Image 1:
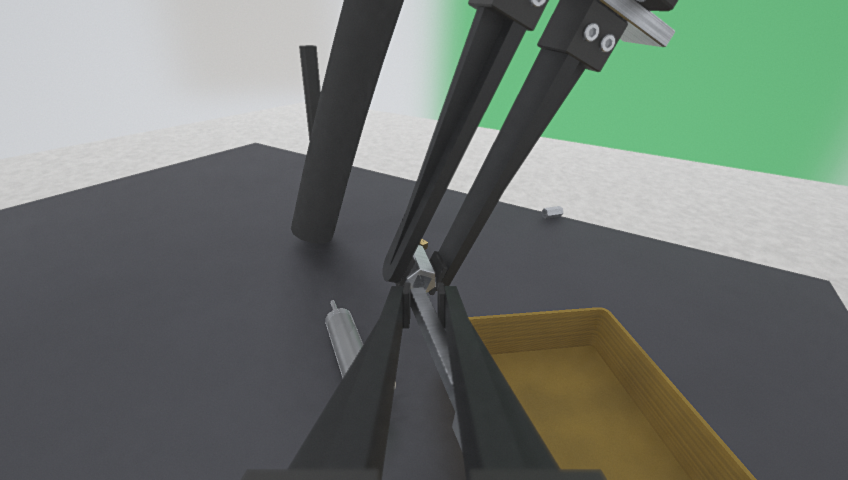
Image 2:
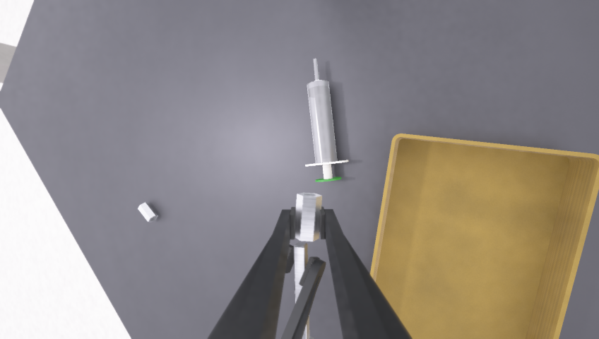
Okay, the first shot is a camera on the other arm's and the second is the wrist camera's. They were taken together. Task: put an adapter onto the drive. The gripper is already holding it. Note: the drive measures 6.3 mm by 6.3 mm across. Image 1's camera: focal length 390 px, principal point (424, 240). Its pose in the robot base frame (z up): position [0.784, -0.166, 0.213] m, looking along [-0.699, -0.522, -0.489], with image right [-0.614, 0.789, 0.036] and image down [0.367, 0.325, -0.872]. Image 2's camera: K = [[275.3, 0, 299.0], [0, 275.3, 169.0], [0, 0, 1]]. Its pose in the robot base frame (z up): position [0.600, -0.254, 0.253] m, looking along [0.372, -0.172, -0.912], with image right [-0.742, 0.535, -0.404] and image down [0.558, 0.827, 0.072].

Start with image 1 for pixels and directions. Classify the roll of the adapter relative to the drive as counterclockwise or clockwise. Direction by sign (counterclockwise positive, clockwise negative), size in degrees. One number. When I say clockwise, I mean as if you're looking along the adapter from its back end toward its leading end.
+17.7
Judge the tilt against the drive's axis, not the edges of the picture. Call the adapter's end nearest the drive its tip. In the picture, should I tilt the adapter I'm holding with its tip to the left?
No
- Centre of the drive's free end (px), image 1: (415, 292)
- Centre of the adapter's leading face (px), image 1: (422, 282)
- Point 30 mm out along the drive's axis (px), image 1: (397, 254)
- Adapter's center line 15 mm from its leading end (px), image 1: (414, 264)
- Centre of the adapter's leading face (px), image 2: (306, 238)
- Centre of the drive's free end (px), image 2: (300, 243)
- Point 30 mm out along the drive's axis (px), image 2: (299, 191)
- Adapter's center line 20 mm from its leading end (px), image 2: (309, 202)
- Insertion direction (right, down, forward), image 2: [0.03, 1.00, 0.09]
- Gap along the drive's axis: 4.4 mm
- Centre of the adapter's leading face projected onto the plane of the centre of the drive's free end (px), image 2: (306, 245)
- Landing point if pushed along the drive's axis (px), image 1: (425, 288)
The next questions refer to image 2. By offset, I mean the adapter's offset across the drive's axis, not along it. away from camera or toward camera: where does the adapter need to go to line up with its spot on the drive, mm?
away from camera, 2.9 mm
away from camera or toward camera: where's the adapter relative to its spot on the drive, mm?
toward camera, 2.9 mm
